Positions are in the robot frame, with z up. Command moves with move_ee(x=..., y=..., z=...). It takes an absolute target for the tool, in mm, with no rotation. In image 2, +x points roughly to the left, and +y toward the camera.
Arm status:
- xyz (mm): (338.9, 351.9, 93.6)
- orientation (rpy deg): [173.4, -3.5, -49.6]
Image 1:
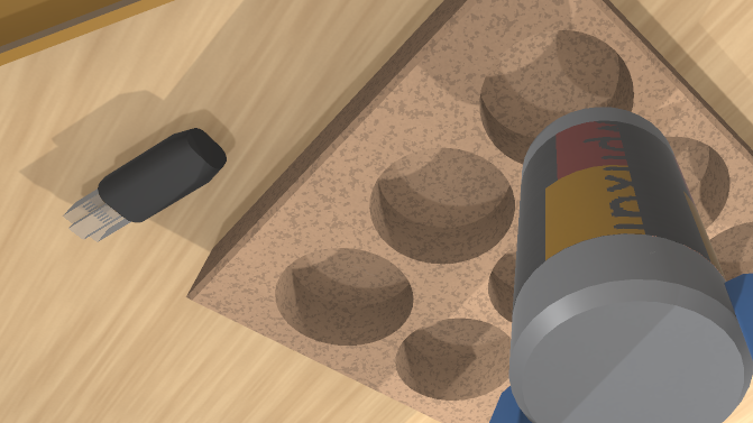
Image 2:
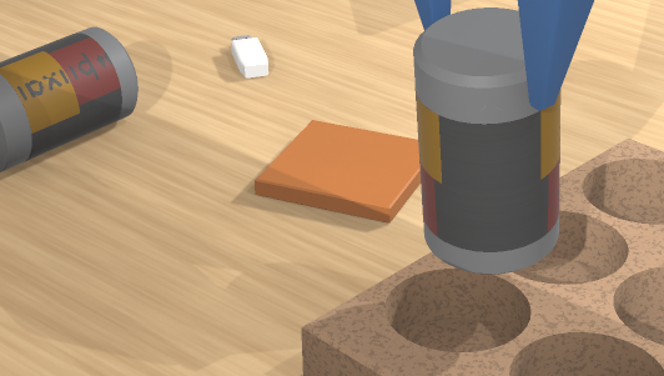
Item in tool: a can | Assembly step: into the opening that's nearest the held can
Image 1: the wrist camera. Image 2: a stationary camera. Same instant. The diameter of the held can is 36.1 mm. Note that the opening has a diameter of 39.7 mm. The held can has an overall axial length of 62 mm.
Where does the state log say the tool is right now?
(338.9, 351.9, 93.6)
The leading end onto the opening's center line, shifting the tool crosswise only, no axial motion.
move_ee(x=347.3, y=360.2, z=93.6)
